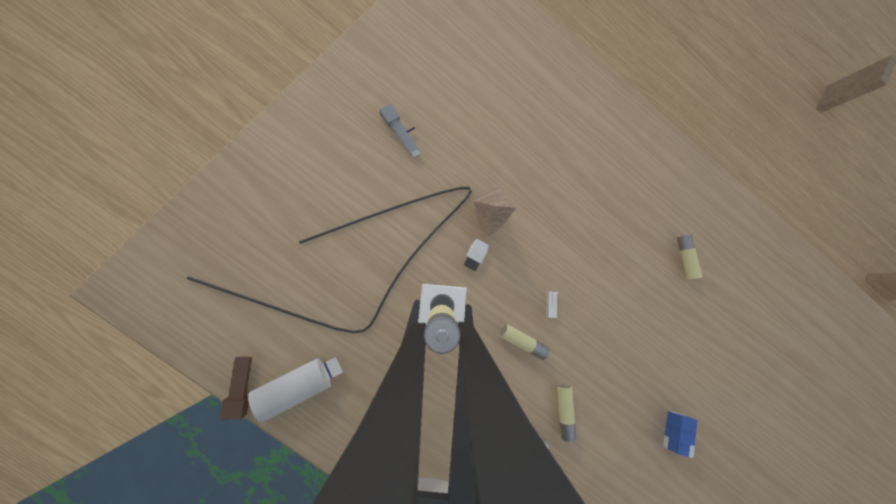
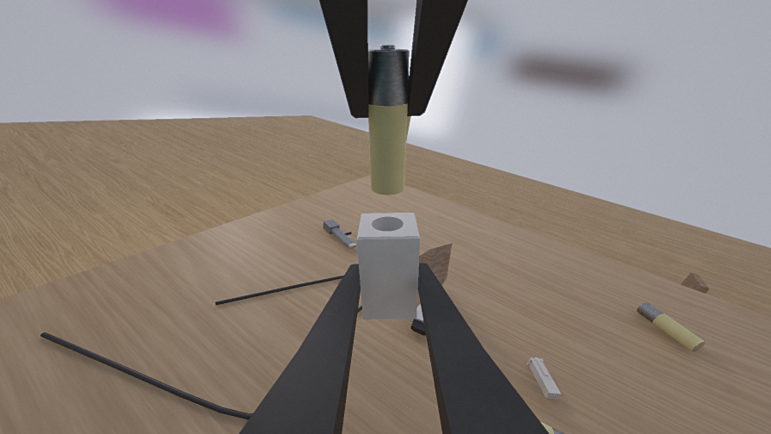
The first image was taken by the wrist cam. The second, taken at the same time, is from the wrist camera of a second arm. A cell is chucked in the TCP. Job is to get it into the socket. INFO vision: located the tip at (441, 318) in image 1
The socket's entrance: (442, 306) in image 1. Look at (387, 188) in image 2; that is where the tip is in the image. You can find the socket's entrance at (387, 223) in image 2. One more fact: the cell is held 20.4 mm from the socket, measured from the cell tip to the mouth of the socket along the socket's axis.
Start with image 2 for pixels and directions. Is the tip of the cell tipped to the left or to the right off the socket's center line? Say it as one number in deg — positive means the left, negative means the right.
1

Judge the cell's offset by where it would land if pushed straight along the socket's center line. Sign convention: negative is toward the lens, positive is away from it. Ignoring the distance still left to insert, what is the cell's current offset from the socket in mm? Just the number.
-7

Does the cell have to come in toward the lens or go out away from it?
out

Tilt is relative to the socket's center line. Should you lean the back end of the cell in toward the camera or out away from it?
away

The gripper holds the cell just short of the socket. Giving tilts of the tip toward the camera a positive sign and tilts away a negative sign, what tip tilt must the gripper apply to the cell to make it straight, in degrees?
+6°

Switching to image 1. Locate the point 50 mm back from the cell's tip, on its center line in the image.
(442, 335)

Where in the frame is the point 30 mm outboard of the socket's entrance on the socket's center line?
(442, 305)

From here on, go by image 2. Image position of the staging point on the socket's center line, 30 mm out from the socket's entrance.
(386, 161)

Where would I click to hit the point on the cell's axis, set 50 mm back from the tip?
(387, 49)

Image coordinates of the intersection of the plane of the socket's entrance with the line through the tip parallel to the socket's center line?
(388, 230)

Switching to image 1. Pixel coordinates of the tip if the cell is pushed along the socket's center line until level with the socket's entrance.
(441, 317)

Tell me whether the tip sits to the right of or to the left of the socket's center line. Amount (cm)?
0.0 cm
